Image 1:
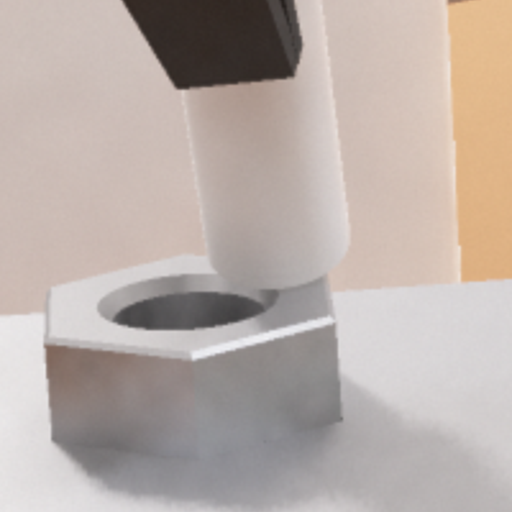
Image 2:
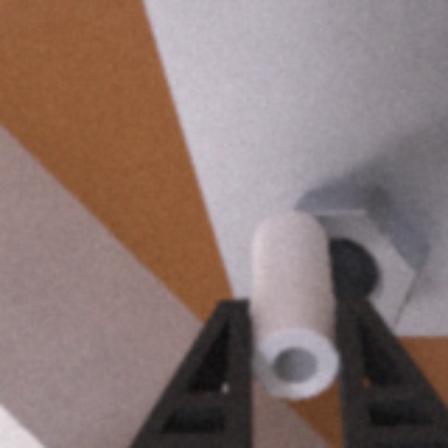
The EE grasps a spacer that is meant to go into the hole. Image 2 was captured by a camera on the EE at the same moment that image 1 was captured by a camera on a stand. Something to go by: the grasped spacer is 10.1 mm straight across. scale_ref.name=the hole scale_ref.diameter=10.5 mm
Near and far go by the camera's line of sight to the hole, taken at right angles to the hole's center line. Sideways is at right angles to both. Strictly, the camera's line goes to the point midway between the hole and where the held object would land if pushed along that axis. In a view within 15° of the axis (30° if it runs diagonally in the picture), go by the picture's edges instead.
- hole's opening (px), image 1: [187, 301]
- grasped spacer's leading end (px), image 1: [278, 243]
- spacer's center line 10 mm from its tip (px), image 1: [262, 130]
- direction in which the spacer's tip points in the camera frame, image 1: [0.14, 0.75, 0.65]
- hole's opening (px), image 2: [341, 274]
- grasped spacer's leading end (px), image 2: [290, 242]
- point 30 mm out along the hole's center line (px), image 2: [262, 406]
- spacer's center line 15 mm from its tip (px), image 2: [292, 302]
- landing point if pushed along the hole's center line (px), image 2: [295, 235]
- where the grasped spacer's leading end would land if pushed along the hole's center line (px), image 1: [279, 270]
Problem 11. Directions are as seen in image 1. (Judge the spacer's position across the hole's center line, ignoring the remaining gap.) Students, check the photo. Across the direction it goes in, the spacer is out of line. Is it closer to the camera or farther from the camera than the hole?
Farther
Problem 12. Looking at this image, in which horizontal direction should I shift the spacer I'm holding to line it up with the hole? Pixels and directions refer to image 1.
To the left.
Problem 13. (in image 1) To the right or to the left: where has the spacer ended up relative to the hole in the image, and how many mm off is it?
To the right, 7 mm
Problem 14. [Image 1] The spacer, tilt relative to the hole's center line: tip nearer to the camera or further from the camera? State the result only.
further
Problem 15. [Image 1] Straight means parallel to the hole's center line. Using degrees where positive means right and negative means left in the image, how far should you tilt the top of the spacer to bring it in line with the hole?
4°
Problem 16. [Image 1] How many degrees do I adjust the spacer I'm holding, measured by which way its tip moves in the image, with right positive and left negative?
-4°
